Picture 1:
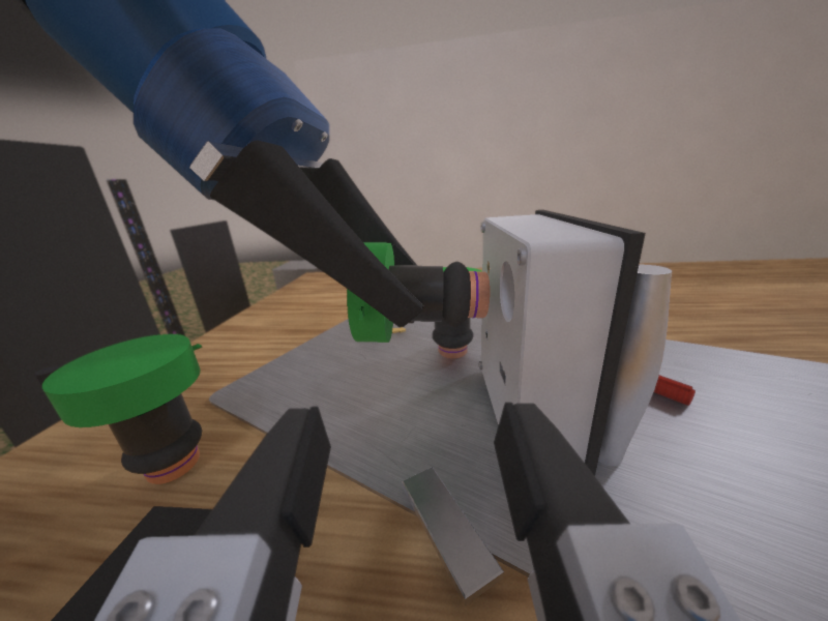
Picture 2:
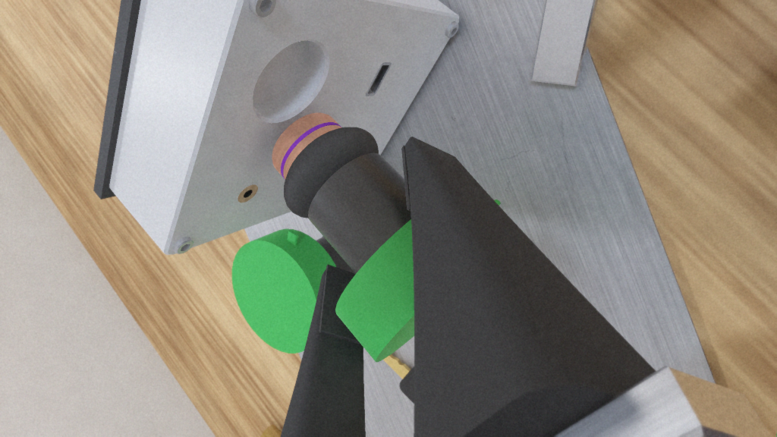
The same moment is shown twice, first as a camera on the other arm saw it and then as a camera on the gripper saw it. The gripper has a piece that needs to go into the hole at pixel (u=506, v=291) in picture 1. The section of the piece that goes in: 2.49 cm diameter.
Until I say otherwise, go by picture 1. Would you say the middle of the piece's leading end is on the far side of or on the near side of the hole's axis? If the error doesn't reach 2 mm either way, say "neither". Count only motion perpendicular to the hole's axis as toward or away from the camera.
Far side
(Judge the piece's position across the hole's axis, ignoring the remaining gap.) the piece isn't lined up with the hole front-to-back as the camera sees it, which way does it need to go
forward, toward the camera
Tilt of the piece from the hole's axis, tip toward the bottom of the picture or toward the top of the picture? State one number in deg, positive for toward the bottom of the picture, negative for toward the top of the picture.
4
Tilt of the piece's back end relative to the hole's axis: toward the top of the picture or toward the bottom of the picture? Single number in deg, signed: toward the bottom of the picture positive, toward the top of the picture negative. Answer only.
-4
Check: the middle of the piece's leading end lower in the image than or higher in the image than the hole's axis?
Lower
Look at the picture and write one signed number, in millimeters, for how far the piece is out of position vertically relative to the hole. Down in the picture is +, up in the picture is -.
+1.0 mm
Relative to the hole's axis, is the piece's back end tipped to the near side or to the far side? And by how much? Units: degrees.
1° to the near side
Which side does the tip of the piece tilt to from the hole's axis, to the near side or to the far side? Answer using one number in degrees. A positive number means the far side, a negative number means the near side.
1
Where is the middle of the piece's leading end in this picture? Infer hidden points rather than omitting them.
[485, 294]
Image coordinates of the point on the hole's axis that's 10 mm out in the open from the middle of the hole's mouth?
[485, 292]
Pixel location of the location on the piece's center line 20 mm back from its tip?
[447, 294]
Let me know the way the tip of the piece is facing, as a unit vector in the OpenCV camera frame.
[1.00, 0.02, -0.04]
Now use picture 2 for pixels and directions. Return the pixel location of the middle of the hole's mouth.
[292, 83]
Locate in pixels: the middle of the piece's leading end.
[302, 141]
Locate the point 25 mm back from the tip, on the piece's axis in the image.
[350, 193]
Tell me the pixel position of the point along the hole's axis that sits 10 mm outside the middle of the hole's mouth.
[315, 104]
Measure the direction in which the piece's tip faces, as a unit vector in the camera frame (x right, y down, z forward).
[-0.66, -0.70, 0.29]
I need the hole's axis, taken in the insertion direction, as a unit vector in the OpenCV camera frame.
[-0.70, -0.67, 0.25]
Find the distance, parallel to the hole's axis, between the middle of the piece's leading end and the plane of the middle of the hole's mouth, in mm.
6.4 mm
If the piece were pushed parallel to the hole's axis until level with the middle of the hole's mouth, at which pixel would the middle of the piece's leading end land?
[290, 129]
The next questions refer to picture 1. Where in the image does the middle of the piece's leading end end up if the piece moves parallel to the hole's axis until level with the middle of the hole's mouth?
[497, 294]
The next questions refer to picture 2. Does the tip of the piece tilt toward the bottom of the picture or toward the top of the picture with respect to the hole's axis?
Up
